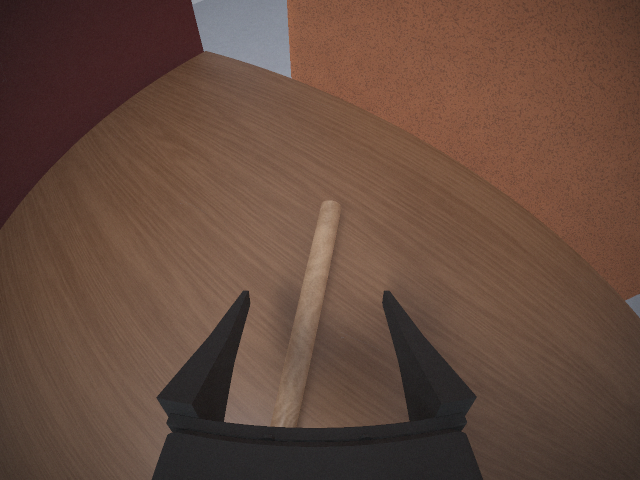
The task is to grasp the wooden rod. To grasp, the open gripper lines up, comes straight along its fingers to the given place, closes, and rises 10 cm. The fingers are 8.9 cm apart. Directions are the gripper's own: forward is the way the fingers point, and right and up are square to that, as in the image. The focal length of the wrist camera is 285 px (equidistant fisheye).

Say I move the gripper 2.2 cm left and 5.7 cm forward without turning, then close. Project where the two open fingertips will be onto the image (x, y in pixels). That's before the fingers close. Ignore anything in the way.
[237, 258] and [342, 259]

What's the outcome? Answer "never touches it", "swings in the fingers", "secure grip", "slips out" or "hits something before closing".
secure grip

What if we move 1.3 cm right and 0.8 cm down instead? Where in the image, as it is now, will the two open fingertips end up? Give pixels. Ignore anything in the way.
[269, 306] and [399, 304]

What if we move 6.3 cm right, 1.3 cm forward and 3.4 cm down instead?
[340, 324] and [447, 318]
